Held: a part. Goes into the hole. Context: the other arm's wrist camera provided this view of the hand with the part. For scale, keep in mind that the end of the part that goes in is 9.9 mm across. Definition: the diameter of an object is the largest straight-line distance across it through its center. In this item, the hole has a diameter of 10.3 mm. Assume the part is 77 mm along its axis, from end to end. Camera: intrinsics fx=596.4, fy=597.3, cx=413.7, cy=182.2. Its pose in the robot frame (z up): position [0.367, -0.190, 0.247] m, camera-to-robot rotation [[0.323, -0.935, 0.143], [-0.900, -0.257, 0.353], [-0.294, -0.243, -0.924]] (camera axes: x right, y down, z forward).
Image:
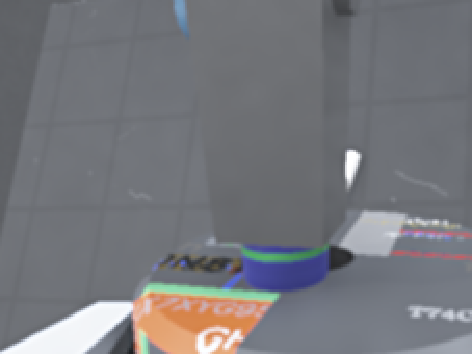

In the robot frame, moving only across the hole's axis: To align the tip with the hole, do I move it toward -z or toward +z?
-z
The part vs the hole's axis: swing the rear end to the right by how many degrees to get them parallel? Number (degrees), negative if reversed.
1
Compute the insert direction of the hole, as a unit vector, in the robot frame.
[-0.88, -0.14, -0.44]
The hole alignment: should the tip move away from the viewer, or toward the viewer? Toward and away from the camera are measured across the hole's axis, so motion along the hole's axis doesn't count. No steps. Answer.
away
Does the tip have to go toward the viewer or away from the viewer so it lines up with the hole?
away
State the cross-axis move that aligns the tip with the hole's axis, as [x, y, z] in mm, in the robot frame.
[3.2, 0.8, -6.7]
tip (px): (287, 275)
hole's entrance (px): (315, 257)
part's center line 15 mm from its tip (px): (281, 152)
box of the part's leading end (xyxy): [246, 261, 326, 292]
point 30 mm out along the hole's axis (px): (312, 20)
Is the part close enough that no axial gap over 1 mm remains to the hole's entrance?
yes
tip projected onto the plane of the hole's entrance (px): (287, 277)
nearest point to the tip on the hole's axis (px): (315, 255)
